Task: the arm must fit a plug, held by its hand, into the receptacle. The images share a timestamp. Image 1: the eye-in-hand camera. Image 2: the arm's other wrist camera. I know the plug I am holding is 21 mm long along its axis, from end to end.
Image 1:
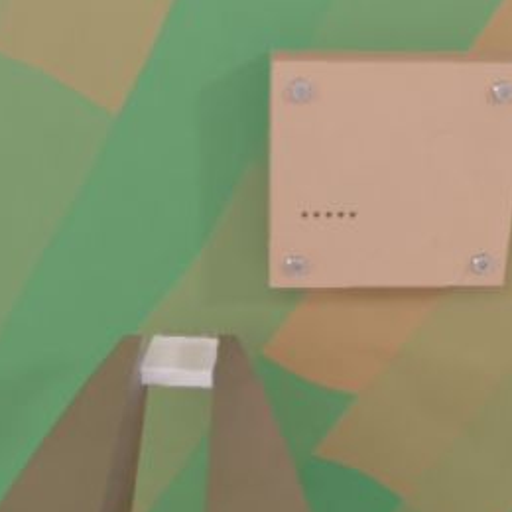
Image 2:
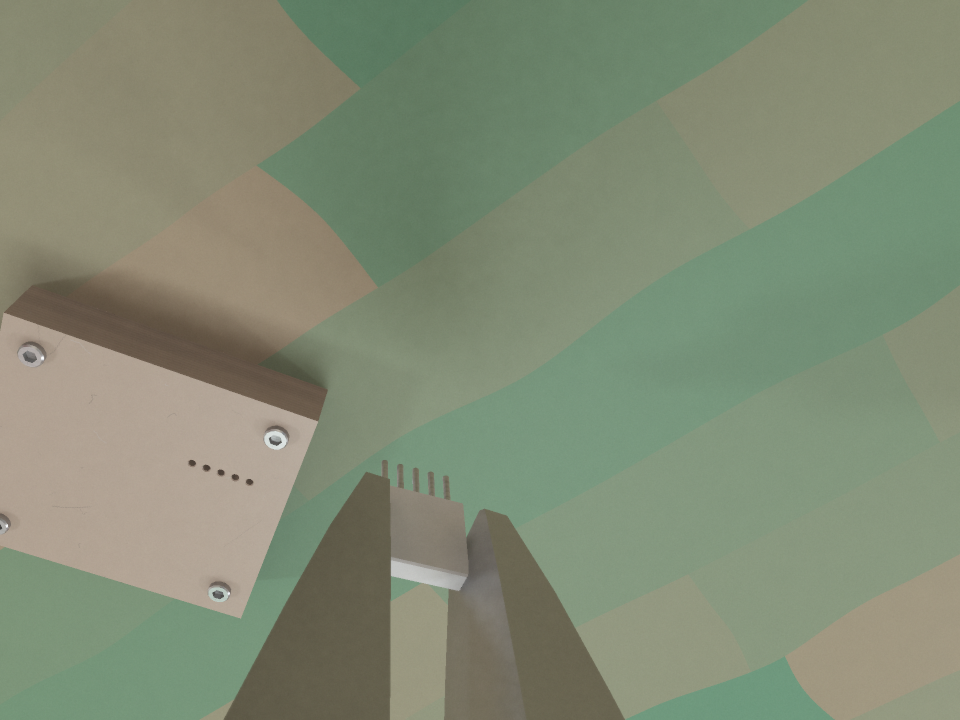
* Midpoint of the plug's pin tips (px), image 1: (193, 330)
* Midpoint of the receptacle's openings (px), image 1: (328, 215)
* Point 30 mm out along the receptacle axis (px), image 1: (345, 274)
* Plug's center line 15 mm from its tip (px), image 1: (181, 363)
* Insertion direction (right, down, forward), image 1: [-0.07, -0.47, 0.88]
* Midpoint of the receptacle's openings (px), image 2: (220, 473)
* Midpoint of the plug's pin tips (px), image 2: (415, 470)
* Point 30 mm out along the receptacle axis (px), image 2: (166, 597)
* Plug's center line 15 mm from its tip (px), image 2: (417, 540)
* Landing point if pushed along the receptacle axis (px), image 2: (420, 432)
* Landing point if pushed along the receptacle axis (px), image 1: (194, 308)
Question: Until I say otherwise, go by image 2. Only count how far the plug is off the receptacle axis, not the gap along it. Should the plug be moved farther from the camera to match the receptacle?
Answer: Yes
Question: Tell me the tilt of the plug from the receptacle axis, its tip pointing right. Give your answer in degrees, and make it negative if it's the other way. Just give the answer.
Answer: -7
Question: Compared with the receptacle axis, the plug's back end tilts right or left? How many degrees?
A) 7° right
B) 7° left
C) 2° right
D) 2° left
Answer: A
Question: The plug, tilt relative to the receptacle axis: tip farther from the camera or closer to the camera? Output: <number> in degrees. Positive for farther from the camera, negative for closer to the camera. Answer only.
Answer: -4
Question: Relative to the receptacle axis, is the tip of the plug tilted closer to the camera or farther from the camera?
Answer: Closer
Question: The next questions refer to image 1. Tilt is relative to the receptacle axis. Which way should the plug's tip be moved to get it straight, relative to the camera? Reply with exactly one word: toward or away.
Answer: toward
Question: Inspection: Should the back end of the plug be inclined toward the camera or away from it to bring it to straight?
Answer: The back end should be inclined 4° away from the camera.
